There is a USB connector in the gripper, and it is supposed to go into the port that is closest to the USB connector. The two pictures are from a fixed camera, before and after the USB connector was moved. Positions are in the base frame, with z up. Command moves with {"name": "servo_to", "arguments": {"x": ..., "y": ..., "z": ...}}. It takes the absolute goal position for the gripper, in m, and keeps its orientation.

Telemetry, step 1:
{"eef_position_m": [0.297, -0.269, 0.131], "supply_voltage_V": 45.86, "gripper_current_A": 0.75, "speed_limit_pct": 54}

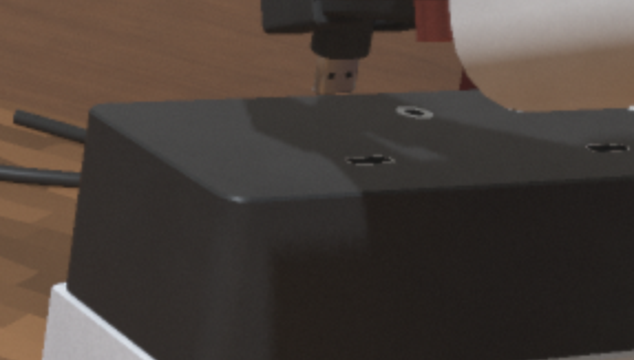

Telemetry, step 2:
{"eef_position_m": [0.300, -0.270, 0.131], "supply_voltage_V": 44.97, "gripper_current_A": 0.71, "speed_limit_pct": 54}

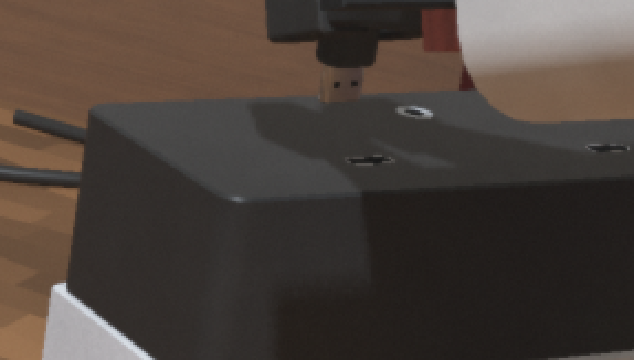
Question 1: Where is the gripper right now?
[0.300, -0.270, 0.131]
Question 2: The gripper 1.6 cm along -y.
{"name": "servo_to", "arguments": {"x": 0.300, "y": -0.286, "z": 0.131}}
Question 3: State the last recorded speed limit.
54%
